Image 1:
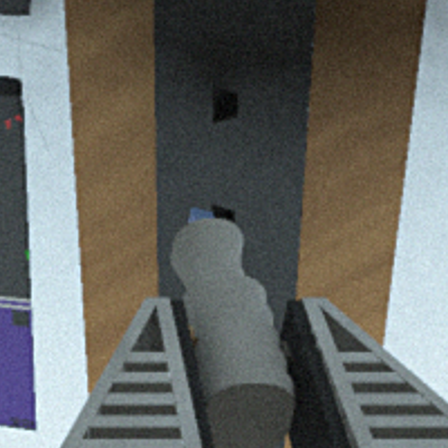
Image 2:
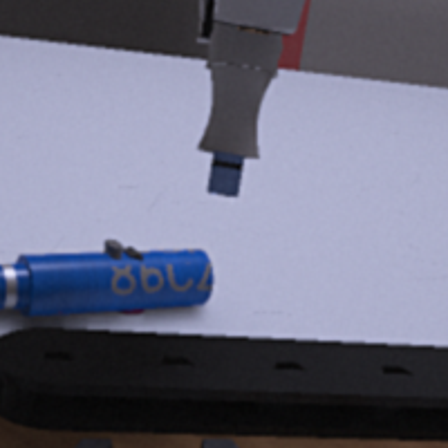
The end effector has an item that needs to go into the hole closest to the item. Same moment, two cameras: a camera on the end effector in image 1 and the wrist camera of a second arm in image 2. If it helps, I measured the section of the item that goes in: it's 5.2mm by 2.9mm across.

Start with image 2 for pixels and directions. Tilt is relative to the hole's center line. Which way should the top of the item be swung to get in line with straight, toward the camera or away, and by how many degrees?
Toward the camera, 15.2°
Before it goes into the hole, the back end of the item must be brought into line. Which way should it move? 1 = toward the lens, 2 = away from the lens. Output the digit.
1
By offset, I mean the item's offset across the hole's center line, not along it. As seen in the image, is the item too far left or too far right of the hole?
Too far right
